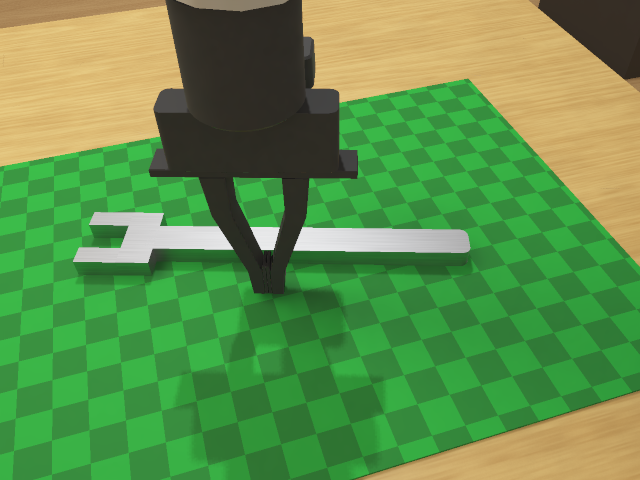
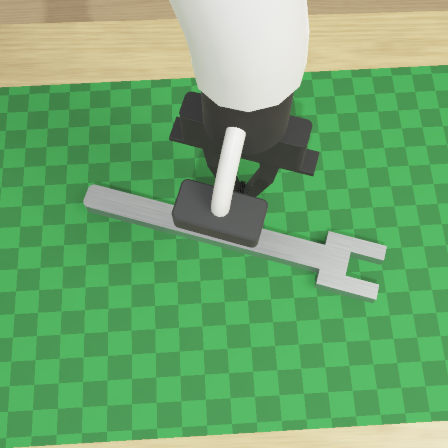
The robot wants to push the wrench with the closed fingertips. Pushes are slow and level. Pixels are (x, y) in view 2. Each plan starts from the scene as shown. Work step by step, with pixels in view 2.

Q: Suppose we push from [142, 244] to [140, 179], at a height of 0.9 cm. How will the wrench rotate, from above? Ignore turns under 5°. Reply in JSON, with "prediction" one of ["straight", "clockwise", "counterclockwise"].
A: Center of mass: [243, 238]
Looking along the push, its line passes 9.9 cm left of the center of mass.
Pushing on the left turns it clockwise.
Answer: {"prediction": "clockwise"}

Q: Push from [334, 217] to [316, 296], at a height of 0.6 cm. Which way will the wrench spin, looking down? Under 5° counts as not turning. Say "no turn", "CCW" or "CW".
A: Center of mass: [243, 238]
Looking along the push, its line passes 8.1 cm left of the center of mass.
Pushing on the left turns it clockwise.
Answer: CW
